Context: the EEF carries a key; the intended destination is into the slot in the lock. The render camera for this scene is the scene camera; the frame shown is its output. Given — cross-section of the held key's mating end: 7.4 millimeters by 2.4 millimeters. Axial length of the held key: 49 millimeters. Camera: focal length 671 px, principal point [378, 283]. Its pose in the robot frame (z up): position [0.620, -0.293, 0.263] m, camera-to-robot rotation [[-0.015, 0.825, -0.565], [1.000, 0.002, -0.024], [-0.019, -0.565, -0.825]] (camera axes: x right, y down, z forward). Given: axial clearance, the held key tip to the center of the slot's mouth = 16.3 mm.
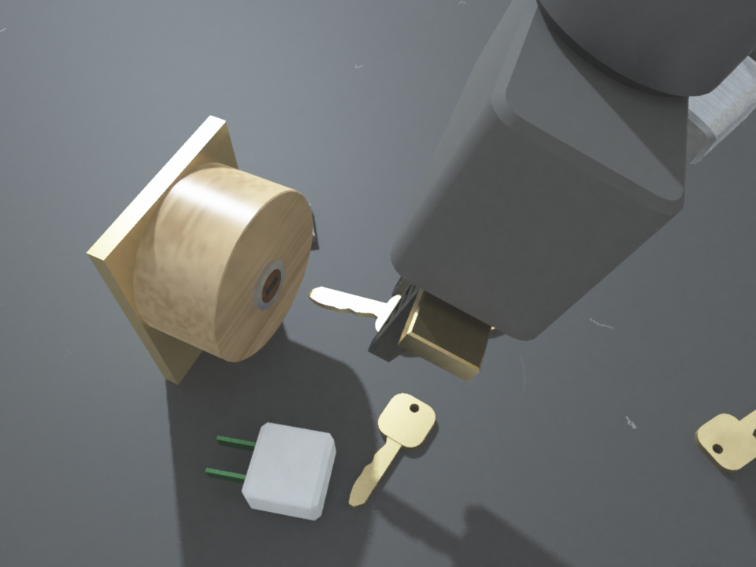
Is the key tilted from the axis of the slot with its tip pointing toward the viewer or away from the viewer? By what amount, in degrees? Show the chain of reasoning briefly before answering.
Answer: If it were straight, the key would be seen about 70° from end-on
It's seen about 60° from end-on
Its tail end leans 70 - 60 = 10° toward the viewer, so its tip points away from the viewer
=> away, 10 degrees
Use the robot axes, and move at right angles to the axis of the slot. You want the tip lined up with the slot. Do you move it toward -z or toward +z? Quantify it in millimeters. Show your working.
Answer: Move toward the bottom of the picture ≈ 2.4 mm, along [0.80, -0.37, -0.47]
Move away from the viewer ≈ 3.5 mm, along [-0.42, 0.20, -0.88]
z: 2.4 × -0.47 + 3.5 × -0.88 = -4.2 mm
=> -z, 4.2 mm
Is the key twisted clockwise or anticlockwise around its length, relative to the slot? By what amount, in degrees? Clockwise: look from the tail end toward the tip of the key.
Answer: clockwise, 7 degrees
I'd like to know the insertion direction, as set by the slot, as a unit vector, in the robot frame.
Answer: [-0.42, -0.91, 0.00]
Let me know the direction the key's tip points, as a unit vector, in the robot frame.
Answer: [-0.40, -0.89, -0.21]
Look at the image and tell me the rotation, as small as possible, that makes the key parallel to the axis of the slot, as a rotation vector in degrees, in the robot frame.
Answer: [-11, 5, -1]
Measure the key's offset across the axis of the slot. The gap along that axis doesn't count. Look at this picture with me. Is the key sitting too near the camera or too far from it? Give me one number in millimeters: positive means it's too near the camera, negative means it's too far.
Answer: +3.5 mm
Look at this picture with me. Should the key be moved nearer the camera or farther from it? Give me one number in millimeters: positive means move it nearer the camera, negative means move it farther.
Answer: -3.5 mm
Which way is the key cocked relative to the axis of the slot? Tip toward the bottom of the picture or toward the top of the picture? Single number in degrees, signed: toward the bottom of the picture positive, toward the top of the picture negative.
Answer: +6
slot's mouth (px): [271, 286]
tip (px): [309, 294]
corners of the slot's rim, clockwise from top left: [276, 275], [277, 280], [266, 296], [265, 291]
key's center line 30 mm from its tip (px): [384, 314]
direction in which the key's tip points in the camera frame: [-0.88, -0.22, 0.42]
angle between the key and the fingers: 59 degrees
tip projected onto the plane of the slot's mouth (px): [270, 278]
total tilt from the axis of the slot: 12 degrees
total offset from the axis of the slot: 4.2 mm
